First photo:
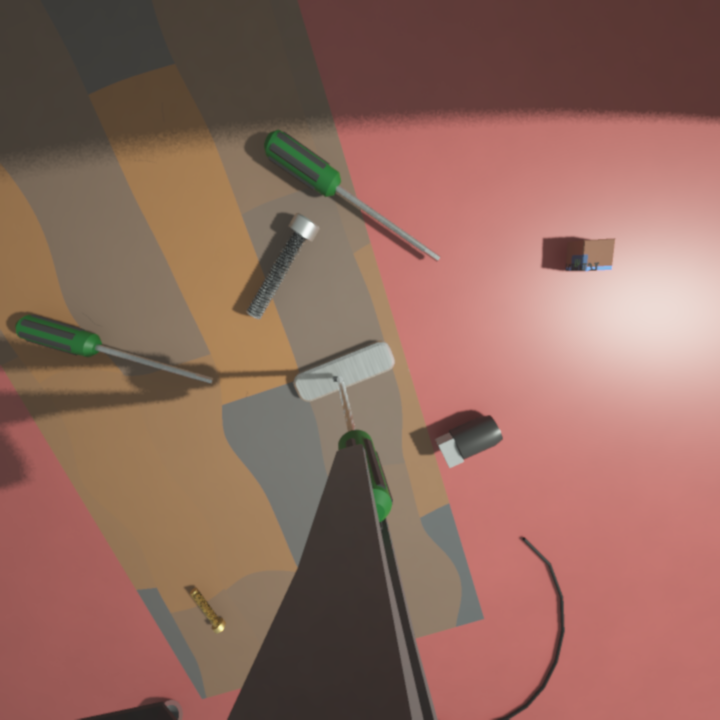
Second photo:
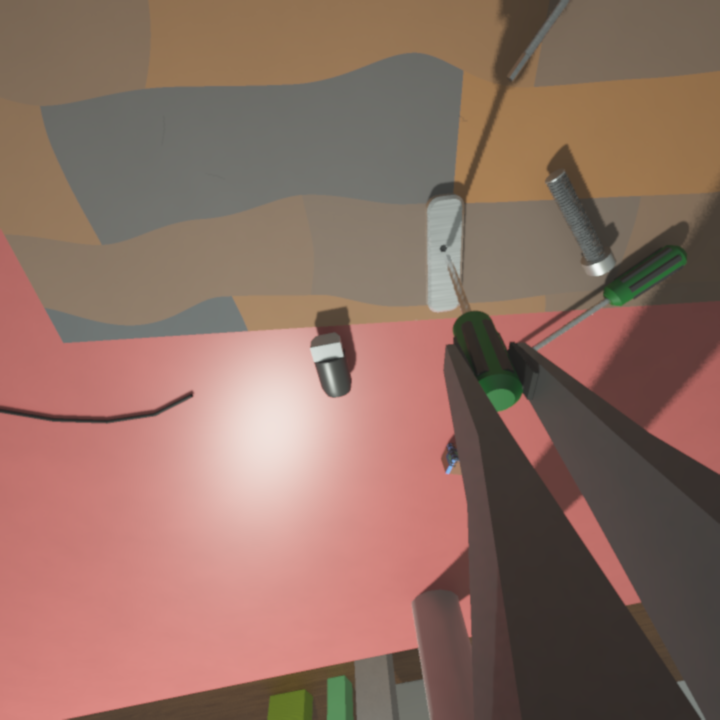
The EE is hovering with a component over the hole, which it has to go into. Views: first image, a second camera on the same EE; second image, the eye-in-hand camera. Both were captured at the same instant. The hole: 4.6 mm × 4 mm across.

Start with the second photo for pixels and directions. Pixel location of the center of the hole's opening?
(443, 248)
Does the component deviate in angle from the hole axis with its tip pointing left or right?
right
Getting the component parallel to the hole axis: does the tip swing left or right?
left
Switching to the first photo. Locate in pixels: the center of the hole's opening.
(335, 378)
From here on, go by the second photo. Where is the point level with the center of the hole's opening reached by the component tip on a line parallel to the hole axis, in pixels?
(444, 254)
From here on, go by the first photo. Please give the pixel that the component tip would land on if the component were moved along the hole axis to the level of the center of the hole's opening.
(340, 376)
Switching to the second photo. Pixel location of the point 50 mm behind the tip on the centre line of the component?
(462, 299)
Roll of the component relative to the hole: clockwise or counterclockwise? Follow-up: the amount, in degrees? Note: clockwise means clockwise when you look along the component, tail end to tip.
Can't tell exactly from this view: somewhere between 18° clockwise and 15° counterclockwise. A closer look or another angle would help.
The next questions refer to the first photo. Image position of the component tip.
(339, 378)
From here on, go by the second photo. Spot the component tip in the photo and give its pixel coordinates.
(447, 257)
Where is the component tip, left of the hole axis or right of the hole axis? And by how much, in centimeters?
right, 0.1 cm
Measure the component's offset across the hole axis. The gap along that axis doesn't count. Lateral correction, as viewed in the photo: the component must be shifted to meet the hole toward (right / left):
Left
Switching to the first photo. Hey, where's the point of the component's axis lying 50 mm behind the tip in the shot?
(349, 418)
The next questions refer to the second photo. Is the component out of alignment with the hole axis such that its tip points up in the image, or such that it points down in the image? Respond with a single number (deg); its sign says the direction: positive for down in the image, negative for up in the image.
-5
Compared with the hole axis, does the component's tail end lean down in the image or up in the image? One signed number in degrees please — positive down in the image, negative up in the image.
5
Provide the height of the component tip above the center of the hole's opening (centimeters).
0.6 cm
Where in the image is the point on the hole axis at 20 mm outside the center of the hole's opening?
(453, 259)
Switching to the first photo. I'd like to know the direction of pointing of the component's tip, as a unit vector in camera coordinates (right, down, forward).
[-0.14, -0.34, 0.93]
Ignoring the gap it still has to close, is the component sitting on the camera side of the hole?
Yes
